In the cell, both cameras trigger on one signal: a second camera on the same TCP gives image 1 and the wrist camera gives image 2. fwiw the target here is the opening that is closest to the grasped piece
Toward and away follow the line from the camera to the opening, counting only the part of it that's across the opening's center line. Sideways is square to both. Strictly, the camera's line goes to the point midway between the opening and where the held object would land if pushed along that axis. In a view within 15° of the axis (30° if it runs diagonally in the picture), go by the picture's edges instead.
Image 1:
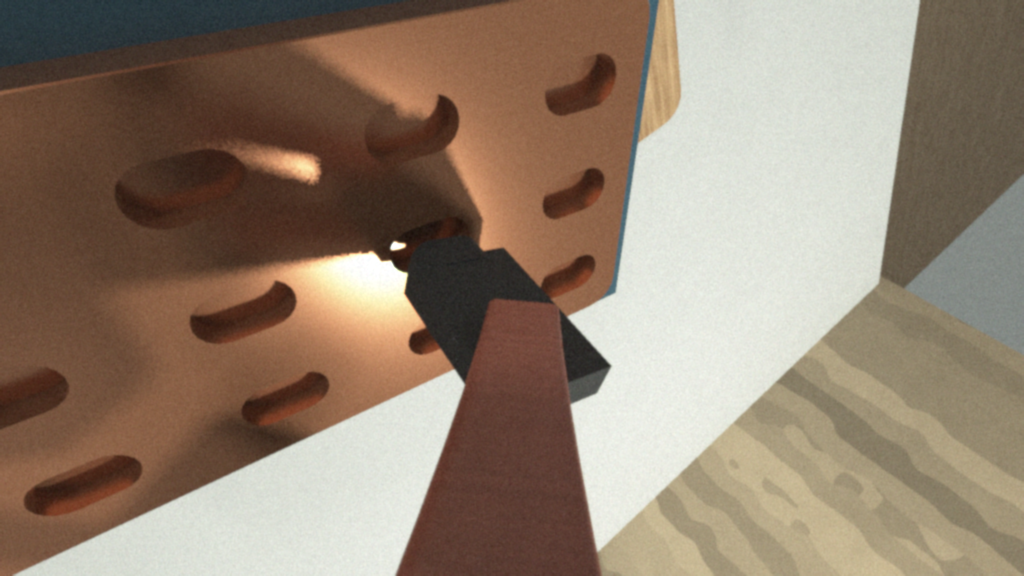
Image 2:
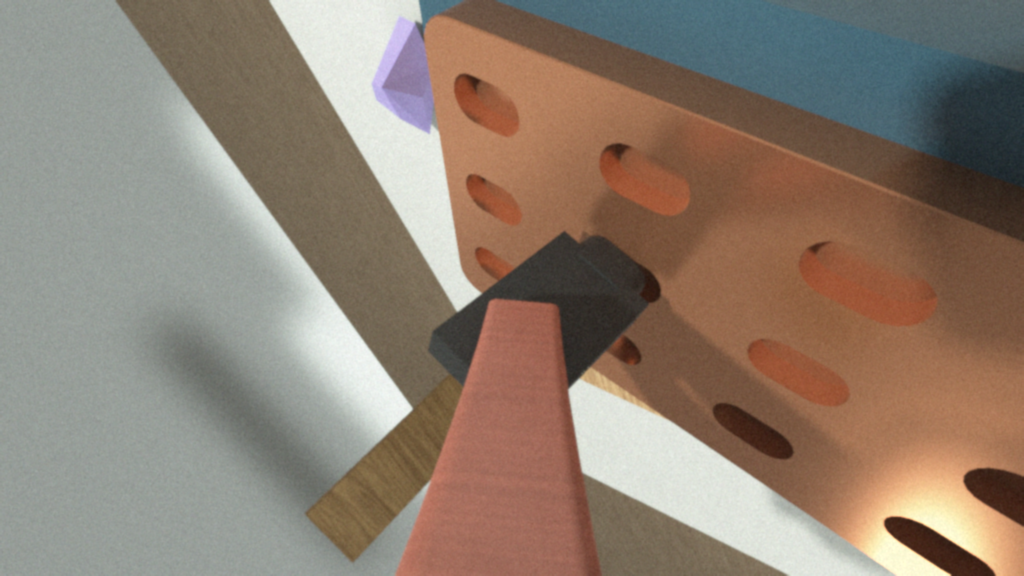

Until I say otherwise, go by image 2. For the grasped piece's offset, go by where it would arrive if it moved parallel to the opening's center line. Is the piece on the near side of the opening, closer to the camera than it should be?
Yes
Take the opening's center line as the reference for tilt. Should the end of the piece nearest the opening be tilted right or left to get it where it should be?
left
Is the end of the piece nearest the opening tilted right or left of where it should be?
right
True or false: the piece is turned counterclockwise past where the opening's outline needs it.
False
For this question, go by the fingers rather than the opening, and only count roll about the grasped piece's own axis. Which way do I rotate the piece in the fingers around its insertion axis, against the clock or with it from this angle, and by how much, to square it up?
Against the clock, 15°
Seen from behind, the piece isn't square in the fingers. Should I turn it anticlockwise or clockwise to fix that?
anticlockwise
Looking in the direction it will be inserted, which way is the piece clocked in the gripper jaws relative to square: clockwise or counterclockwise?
Clockwise
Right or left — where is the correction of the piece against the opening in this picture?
Right
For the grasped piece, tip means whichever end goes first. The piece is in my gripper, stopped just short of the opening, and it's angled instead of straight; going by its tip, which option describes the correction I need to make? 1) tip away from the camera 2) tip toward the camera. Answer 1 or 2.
2
